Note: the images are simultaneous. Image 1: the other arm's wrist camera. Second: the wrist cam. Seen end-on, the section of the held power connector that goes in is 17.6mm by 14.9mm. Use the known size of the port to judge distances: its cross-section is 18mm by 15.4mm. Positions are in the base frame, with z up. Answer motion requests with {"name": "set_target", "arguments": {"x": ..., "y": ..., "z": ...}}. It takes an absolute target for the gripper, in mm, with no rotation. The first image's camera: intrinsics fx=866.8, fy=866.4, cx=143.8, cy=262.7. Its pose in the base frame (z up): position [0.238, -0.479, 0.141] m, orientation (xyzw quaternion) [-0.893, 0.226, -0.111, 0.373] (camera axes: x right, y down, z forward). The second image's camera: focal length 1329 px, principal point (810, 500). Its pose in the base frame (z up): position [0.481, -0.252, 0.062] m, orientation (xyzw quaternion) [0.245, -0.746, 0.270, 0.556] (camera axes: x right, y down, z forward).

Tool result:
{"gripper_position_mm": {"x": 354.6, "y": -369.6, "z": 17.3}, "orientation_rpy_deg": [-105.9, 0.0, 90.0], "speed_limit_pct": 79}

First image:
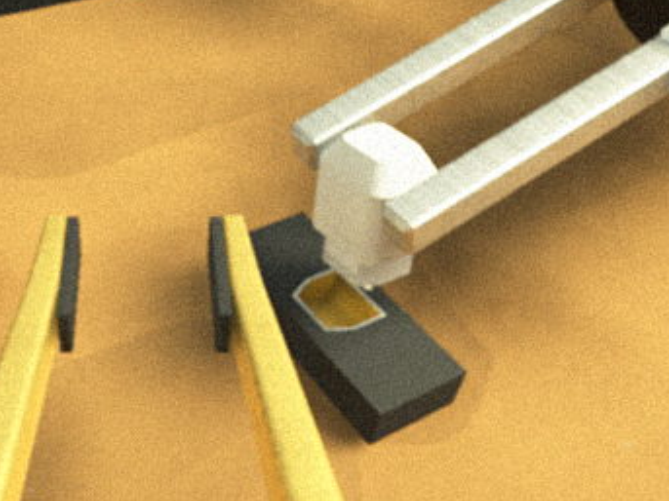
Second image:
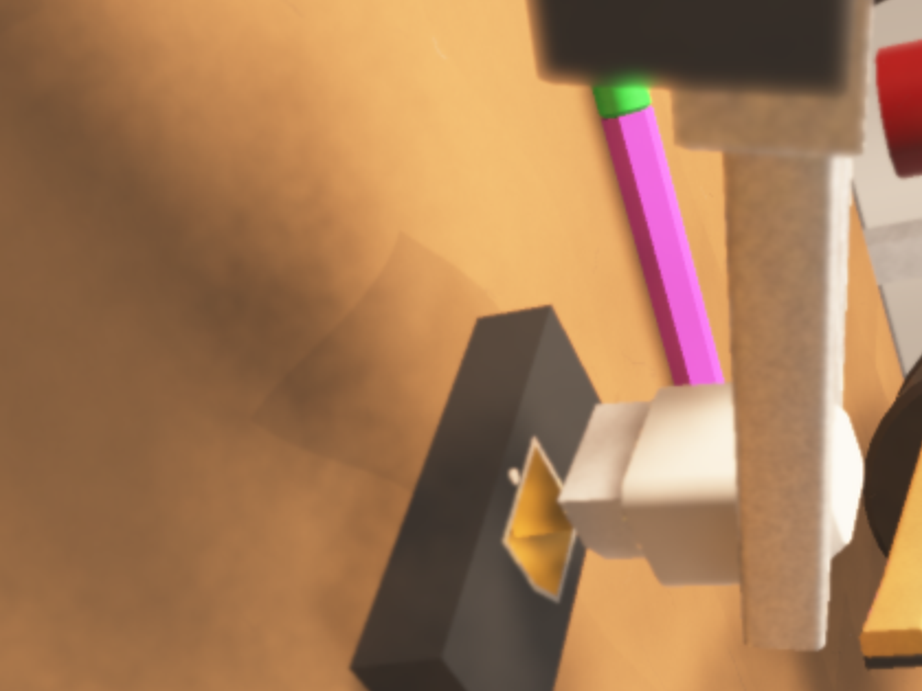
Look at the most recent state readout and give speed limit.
79%
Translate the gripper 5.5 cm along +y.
{"name": "set_target", "arguments": {"x": 354.6, "y": -314.6, "z": 17.3}}
